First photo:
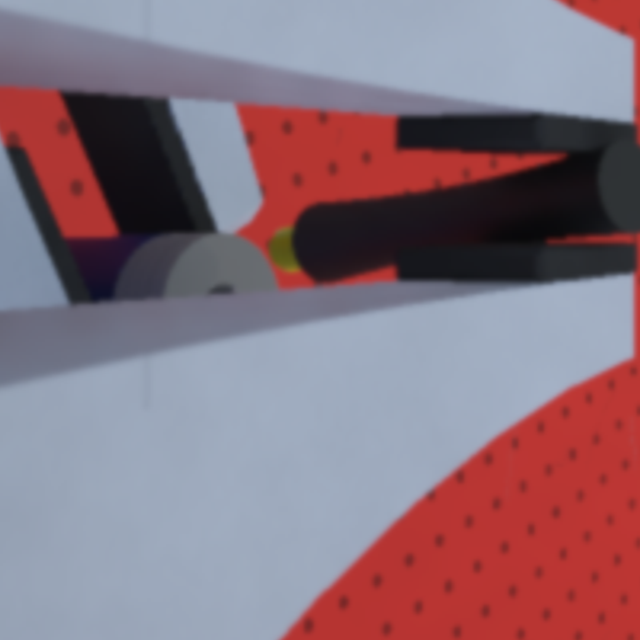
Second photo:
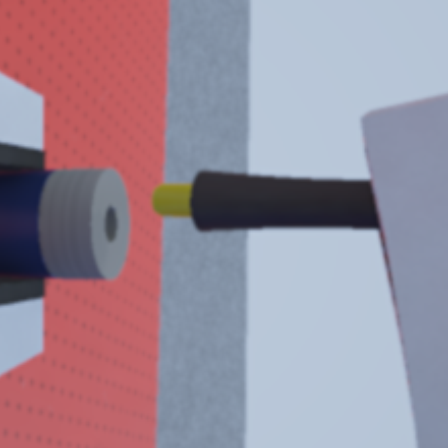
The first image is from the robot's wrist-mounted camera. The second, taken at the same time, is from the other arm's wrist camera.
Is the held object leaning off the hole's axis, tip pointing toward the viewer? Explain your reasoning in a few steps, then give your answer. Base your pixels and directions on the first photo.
Tip at (283, 250)
30 mm back along its center line: (521, 206)
If it were straight, that would be at (546, 244)
The difference has a component of 21.5 px toward the viewer
At about 7.83 px/mm, that's 21.5 / 7.83 = 2.7 mm
Its tail end leans asin(2.7 / 30) = 5° that way, so its tip points away from the viewer
Final answer: No

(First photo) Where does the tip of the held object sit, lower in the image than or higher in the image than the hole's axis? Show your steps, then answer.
Tip at (283, 250), hole at (223, 308)
Gap along the axis ≈ 7.5 mm
Pushed straight in, it lands at (226, 251)
Its miss has a component of 57.1 px toward the top of the picture
Scale that way ≈ 10.86 px/mm
Offset = 57.1 / 10.86 = 5.3 mm
Final answer: Higher

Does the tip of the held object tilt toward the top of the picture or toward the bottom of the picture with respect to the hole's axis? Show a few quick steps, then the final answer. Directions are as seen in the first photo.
Tip at (283, 250)
30 mm back along its center line: (521, 206)
If it were straight, that would be at (546, 244)
The difference has a component of 37.6 px toward the top of the picture
At about 12.54 px/mm, that's 37.6 / 12.54 = 3.0 mm
Its tail end leans asin(3.0 / 30) = 6° that way, so its tip points toward the bottom of the picture
Final answer: Down
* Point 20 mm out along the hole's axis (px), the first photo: (383, 309)
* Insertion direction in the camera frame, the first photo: [-0.83, 0.03, 0.56]
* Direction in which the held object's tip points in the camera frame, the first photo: [-0.77, 0.14, 0.63]
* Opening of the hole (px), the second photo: (111, 224)
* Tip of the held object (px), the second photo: (157, 199)
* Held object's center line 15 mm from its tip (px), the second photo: (278, 202)
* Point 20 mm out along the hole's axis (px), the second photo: (269, 224)
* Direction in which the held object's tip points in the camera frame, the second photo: [-0.89, -0.03, 0.46]
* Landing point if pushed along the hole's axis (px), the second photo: (98, 200)
